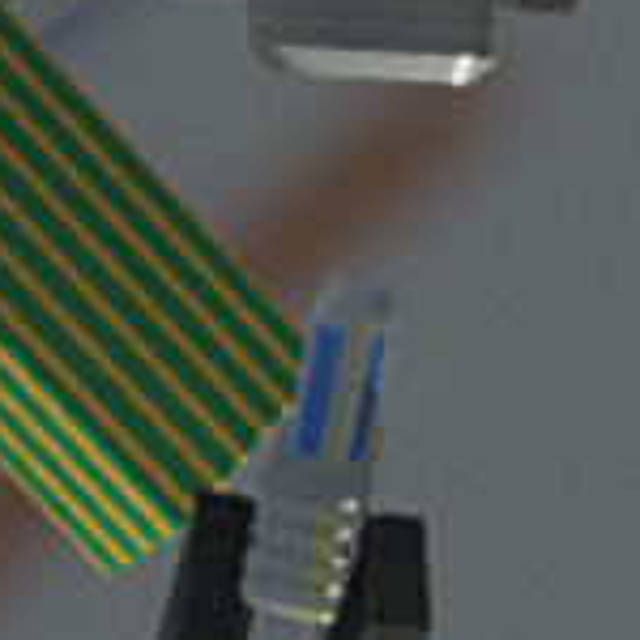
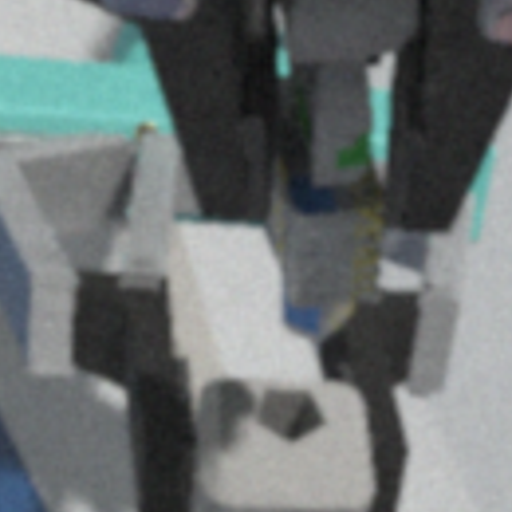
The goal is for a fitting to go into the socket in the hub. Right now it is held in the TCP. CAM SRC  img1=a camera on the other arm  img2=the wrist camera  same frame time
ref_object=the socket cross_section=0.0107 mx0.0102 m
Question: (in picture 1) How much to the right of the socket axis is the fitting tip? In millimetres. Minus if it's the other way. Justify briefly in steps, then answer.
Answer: Tip at (360,282), socket at (373,75)
Gap along the axis ≈ 21.8 mm
Pushed straight in, it lands at (372,73)
Its miss has a component of 1.0 px to the left
Scale that way ≈ 9.84 px/mm
Offset = 1.0 / 9.84 = 0.1 mm
=> -0.1
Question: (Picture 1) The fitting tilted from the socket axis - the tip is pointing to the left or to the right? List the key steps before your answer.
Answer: Tip at (360,282)
30 mm back along its center line: (310,531)
If it were straight, that would be at (344,554)
The difference has a component of 35.8 px to the left
At about 9.08 px/mm, that's 35.8 / 9.08 = 3.9 mm
Its rear end leans asin(3.9 / 30) = 7° that way, so its tip points to the right
=> Right
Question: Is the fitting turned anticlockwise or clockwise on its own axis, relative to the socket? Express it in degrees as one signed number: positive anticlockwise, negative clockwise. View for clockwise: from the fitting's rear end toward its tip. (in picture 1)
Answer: 8
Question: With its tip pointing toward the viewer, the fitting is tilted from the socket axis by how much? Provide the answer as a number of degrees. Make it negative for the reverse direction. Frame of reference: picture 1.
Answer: 9
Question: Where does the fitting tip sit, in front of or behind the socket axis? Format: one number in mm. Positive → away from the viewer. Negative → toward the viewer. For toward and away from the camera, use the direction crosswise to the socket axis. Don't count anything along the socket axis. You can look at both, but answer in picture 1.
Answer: 3.3
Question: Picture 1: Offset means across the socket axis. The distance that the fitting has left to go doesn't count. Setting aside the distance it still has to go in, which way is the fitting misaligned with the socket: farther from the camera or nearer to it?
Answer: Farther
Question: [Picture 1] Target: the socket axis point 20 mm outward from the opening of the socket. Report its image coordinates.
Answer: (362,270)
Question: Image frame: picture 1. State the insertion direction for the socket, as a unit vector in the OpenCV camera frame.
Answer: [0.06, -0.98, -0.17]
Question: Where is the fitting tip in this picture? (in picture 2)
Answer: (313,325)
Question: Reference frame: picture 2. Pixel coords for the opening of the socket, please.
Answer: (289,413)
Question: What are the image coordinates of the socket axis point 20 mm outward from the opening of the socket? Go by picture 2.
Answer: (310,316)
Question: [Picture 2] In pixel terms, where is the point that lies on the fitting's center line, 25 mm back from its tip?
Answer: (320,200)
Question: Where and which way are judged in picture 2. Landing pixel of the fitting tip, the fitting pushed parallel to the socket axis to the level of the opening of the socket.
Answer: (290,430)
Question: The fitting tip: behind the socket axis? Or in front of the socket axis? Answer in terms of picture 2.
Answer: In front
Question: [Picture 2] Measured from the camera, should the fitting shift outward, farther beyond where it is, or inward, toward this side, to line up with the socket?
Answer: Outward
